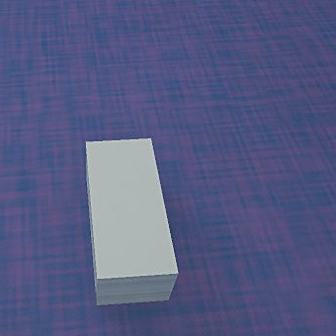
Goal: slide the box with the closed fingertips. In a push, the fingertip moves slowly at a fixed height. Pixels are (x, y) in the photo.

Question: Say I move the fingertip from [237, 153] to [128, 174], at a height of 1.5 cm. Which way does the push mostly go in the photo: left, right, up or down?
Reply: left

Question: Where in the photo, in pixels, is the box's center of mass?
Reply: [125, 217]

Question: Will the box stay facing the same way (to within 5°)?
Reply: No.
